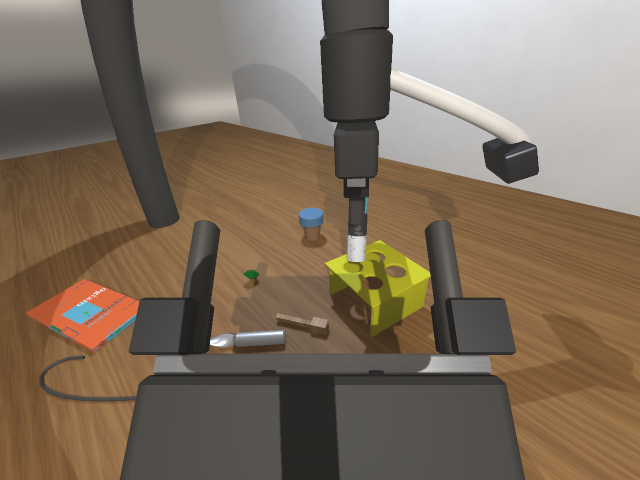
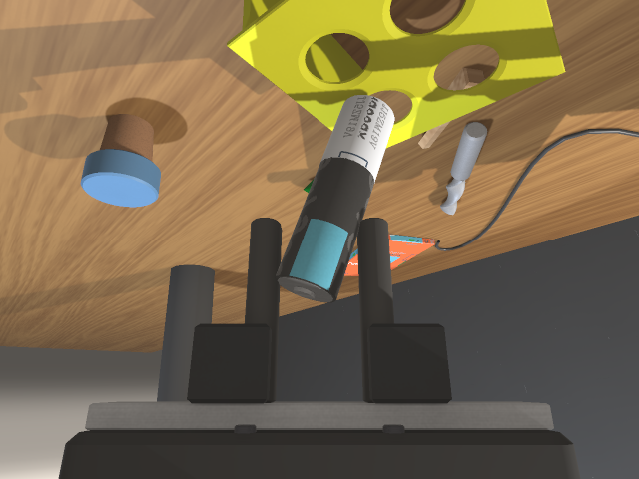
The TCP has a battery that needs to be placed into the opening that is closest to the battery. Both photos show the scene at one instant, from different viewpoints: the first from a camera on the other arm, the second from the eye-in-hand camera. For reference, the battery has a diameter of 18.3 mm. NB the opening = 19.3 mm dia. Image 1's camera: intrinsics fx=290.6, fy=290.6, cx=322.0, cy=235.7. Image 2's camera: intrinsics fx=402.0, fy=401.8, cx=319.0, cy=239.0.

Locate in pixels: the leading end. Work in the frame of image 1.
(356, 259)
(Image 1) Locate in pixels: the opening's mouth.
(353, 265)
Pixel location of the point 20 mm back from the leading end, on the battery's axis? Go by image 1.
(356, 239)
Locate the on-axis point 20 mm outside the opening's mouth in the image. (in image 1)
(353, 249)
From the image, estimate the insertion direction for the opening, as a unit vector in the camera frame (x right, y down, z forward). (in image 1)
[0.04, 0.85, 0.53]
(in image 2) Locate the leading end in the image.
(368, 114)
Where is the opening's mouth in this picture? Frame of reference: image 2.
(384, 111)
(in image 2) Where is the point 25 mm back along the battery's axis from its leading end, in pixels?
(346, 174)
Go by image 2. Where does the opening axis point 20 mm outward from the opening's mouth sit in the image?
(390, 161)
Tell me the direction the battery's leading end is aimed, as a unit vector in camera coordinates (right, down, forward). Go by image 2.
[0.32, -0.87, 0.37]
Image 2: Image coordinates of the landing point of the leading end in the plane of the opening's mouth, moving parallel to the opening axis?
(367, 106)
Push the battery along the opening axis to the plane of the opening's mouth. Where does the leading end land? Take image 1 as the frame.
(356, 262)
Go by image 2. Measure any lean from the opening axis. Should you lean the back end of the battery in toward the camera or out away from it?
away
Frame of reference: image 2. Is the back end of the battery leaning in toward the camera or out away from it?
toward
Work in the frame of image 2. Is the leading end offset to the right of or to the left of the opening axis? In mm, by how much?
5.6 mm left
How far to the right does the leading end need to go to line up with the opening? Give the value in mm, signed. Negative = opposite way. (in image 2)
5.6
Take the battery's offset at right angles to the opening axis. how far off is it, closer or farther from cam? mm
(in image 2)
closer, 3.9 mm
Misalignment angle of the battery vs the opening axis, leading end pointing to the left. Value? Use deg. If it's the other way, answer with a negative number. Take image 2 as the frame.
-20
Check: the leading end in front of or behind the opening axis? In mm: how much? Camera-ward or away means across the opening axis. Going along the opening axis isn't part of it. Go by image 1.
6.3 mm behind
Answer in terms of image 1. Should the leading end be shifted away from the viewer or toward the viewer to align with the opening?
toward
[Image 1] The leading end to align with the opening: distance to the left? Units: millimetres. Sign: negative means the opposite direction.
2.7
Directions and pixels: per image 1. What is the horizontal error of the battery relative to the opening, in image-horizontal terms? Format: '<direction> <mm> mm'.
right 2.7 mm
